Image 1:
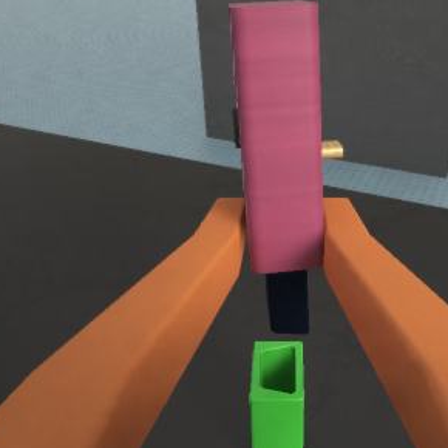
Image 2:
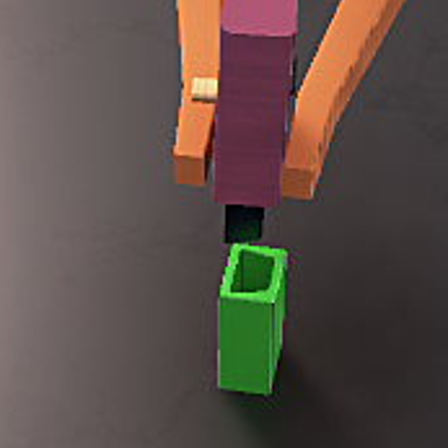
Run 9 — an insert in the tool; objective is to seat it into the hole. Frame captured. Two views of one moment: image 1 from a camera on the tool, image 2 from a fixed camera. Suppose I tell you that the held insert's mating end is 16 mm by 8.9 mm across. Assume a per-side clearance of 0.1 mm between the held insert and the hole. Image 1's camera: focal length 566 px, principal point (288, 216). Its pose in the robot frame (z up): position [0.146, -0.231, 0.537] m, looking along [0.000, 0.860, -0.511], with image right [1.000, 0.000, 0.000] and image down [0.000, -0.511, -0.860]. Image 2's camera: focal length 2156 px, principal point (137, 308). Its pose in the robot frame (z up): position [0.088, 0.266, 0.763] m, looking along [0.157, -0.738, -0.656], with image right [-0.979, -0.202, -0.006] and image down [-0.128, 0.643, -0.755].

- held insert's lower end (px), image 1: (287, 318)
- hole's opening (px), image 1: (277, 368)
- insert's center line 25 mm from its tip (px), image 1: (281, 223)
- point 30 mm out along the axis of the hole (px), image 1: (276, 273)
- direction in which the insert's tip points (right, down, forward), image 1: [0.05, 0.92, 0.38]
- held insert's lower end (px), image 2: (244, 221)
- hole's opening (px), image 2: (253, 272)
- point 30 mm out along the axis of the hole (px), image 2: (257, 172)
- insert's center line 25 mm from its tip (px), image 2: (249, 146)
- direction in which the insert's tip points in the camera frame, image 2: [-0.01, 0.65, 0.76]
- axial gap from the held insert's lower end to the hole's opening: 15.9 mm
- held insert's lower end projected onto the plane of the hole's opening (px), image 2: (242, 272)
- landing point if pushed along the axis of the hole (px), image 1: (287, 365)

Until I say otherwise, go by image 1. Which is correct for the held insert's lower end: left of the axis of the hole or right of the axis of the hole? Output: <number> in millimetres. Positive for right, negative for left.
2.5

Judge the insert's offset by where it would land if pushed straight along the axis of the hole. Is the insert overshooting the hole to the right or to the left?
right

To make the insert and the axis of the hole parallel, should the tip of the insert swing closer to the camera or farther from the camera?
farther

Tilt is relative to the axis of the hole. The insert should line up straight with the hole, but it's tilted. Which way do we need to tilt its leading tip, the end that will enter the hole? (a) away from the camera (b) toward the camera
a

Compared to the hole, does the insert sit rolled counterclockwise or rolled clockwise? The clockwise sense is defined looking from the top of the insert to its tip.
counterclockwise

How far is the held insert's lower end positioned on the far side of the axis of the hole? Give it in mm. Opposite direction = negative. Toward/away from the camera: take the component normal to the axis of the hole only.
0.7

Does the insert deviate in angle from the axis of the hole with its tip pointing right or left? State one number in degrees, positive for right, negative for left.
3

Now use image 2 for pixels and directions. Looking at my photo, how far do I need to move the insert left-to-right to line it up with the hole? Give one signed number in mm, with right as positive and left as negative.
+2.6 mm

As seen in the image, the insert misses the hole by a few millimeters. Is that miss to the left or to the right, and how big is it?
To the left, 2.6 mm
